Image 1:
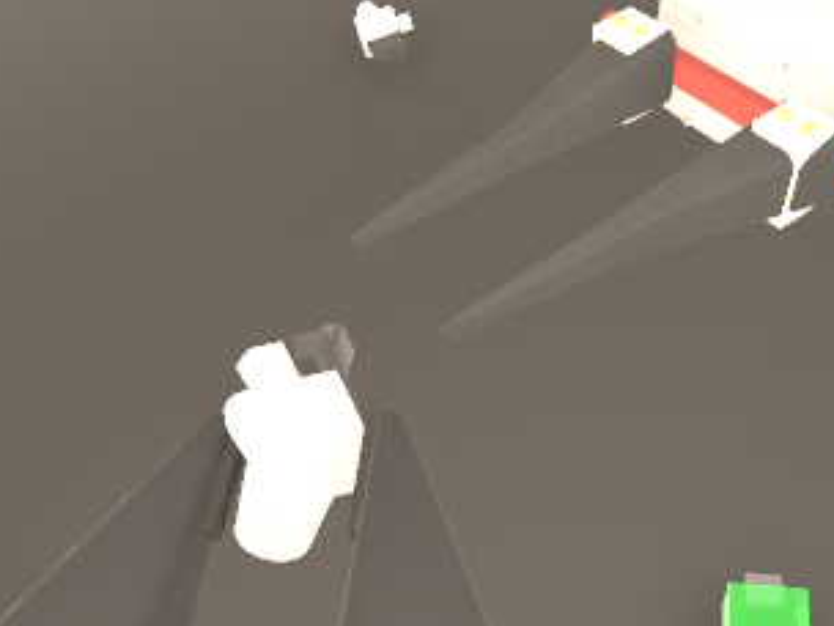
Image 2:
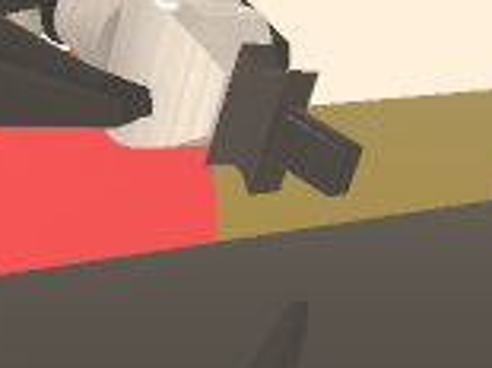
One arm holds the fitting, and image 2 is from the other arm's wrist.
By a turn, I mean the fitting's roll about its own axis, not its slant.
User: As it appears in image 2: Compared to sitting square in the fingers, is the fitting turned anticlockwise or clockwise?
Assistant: Clockwise
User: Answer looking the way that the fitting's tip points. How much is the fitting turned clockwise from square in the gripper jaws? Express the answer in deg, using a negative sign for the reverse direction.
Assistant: -16
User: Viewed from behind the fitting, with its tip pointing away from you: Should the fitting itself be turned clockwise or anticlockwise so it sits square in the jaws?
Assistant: Clockwise
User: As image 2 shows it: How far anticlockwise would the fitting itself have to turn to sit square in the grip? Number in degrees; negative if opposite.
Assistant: 16
